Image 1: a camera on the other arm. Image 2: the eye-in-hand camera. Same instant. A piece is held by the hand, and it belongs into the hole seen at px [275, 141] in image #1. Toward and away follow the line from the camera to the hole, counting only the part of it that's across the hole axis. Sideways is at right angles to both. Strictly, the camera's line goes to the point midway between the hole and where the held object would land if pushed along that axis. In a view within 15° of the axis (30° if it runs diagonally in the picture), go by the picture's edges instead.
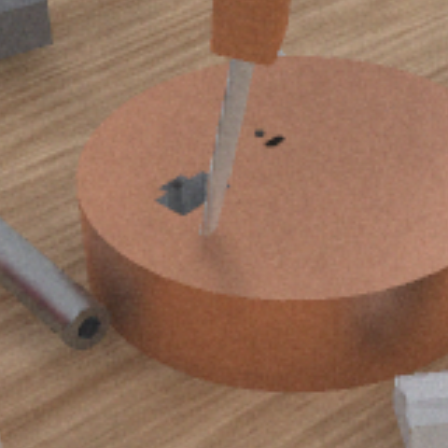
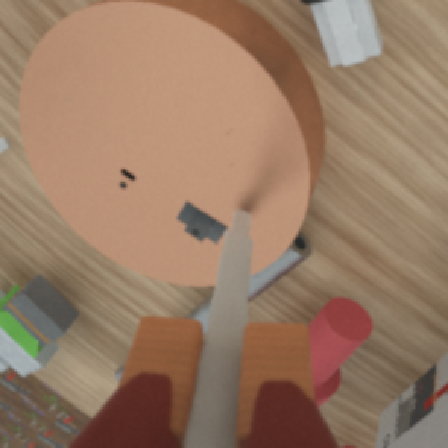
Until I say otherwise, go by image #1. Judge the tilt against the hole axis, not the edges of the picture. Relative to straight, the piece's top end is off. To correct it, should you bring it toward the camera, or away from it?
away
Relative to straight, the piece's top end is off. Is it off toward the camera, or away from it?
toward
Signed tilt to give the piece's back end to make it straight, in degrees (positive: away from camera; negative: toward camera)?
+17°
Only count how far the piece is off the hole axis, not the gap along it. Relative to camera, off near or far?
Near
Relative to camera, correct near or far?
Far
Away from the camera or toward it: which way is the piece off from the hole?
toward
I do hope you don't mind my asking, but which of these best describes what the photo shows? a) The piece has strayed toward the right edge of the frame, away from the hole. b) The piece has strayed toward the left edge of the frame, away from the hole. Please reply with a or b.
b
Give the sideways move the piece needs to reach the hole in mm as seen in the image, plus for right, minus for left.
+12.4 mm
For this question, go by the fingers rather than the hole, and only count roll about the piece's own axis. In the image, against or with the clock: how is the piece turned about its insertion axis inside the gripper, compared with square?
with the clock
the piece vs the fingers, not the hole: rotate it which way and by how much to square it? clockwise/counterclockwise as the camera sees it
counterclockwise, 22°
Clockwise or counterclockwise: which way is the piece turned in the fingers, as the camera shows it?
clockwise
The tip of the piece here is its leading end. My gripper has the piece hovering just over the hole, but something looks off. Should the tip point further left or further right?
Further right.
